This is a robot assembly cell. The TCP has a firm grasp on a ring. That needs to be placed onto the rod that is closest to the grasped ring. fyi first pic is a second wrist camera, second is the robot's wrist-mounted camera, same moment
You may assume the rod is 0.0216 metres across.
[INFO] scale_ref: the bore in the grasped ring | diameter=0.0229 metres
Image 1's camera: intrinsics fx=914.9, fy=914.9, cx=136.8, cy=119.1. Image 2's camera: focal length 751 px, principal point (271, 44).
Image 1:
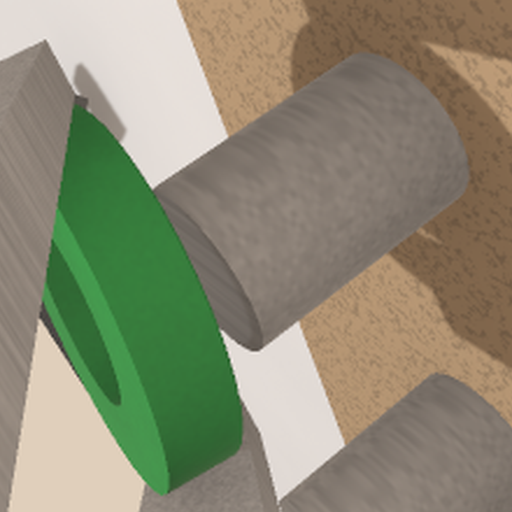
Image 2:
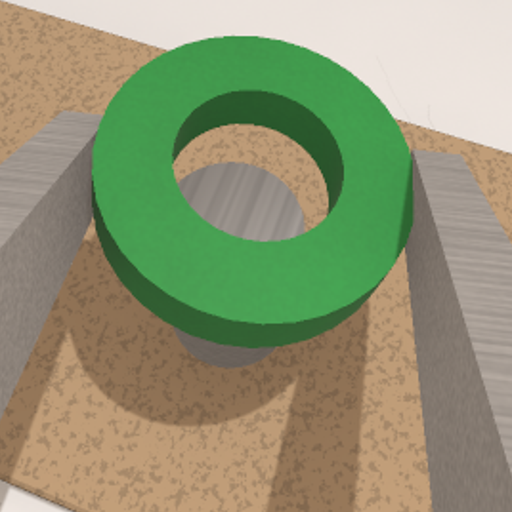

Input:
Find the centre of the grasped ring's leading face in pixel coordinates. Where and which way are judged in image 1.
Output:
(141, 276)
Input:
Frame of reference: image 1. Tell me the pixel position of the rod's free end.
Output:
(200, 271)
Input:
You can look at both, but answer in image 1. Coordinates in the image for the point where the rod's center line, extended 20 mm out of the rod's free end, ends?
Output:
(53, 376)
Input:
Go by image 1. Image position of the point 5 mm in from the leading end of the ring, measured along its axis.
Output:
(102, 295)
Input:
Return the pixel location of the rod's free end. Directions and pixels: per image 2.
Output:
(230, 227)
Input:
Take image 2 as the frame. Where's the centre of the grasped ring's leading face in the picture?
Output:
(249, 192)
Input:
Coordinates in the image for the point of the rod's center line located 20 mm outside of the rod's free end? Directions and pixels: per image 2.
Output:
(228, 157)
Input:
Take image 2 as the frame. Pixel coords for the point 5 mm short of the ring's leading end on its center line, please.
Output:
(254, 174)
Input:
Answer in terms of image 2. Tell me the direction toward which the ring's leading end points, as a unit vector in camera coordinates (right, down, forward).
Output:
[-0.18, 0.63, 0.75]
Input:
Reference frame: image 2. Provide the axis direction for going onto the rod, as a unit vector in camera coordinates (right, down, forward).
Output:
[-0.03, 0.63, 0.78]
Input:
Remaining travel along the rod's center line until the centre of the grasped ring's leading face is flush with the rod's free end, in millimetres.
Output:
5.6 mm
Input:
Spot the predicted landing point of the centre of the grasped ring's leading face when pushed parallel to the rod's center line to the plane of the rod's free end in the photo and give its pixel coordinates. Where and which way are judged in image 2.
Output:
(248, 210)
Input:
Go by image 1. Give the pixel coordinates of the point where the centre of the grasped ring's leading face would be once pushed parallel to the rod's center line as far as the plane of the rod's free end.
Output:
(180, 248)
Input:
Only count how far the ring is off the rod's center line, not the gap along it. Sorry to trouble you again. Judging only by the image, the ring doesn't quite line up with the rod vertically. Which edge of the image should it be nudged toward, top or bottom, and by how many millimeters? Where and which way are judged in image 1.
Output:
Bottom, 3.4 mm
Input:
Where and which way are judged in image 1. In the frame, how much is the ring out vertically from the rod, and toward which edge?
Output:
3.4 mm, toward the top edge
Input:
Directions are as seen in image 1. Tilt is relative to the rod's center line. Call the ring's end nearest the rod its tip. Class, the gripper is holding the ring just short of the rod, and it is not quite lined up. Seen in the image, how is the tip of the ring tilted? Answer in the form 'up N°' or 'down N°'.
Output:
down 8°
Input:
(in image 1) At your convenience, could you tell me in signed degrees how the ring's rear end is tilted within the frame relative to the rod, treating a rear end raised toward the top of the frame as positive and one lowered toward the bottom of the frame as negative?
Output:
+8°
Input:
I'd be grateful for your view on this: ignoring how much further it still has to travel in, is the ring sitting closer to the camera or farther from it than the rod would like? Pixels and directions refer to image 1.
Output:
farther
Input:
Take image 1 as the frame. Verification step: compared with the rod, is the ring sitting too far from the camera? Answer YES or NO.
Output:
YES
